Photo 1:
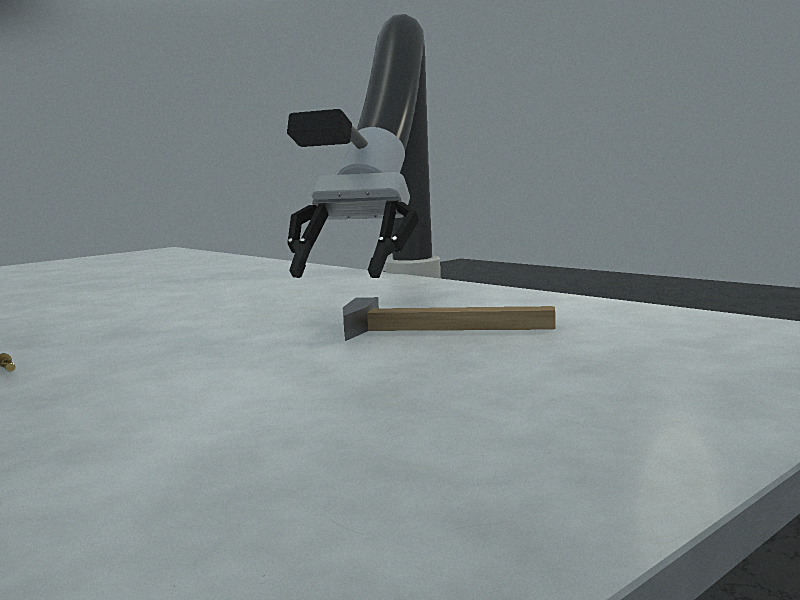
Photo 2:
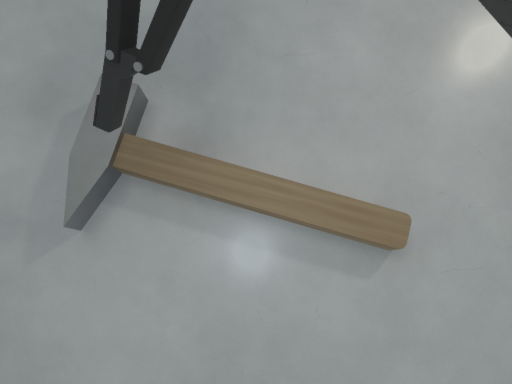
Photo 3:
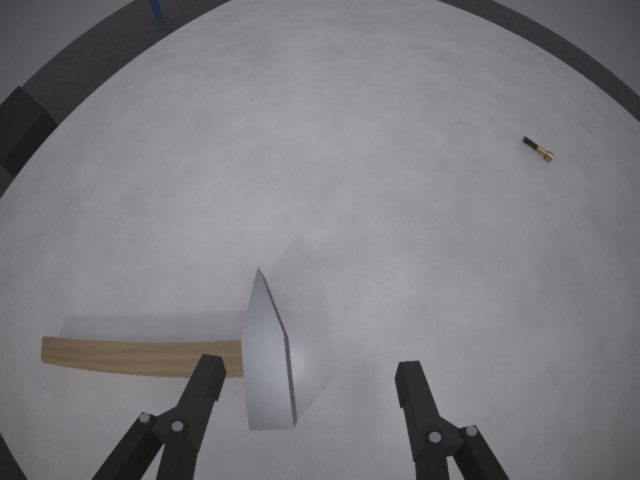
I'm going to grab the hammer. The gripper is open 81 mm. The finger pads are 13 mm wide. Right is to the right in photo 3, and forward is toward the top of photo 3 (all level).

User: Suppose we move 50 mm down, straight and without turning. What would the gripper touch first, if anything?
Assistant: The hammer
